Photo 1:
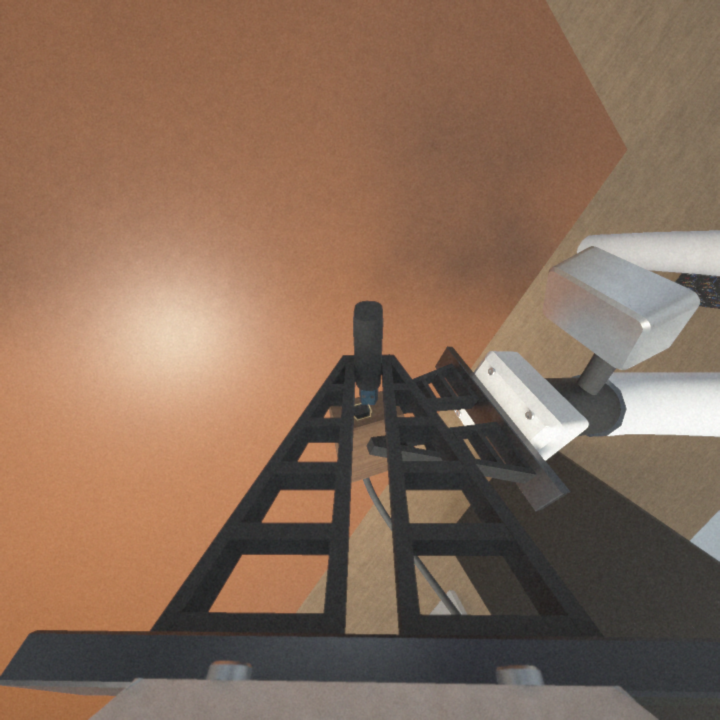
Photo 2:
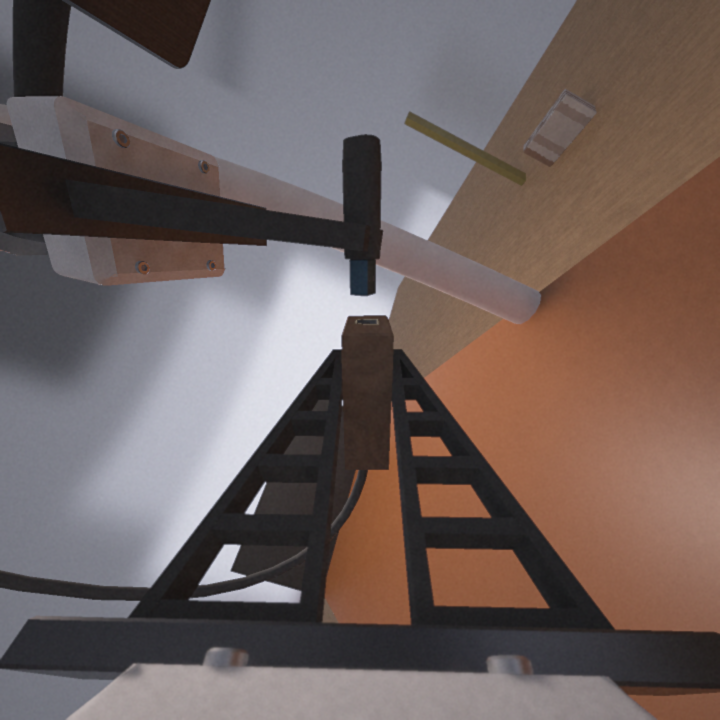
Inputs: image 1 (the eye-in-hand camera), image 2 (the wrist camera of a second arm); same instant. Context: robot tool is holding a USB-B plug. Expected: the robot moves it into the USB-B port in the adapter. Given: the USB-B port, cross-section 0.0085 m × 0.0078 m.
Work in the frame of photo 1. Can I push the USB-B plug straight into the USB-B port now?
Not yet. Roll the USB-B plug 23 degrees counterclockwise, as seen from its rear end. Shift the USB-B plug 3.5 mm left and 0.7 mm to the far side. Then guide it straight in.
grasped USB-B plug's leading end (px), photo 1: (368, 398)
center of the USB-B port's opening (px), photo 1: (361, 411)
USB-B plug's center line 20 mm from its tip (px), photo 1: (368, 366)
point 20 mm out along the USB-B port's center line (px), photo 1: (360, 383)
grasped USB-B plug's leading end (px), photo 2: (362, 294)
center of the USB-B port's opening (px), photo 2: (366, 321)
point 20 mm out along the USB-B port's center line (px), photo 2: (367, 266)
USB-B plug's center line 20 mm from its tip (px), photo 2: (362, 234)
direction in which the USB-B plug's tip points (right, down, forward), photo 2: [0.01, 0.93, 0.36]
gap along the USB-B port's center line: 10.5 mm
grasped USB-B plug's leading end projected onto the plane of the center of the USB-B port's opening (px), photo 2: (362, 323)
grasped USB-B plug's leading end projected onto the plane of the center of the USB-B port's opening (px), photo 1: (368, 412)
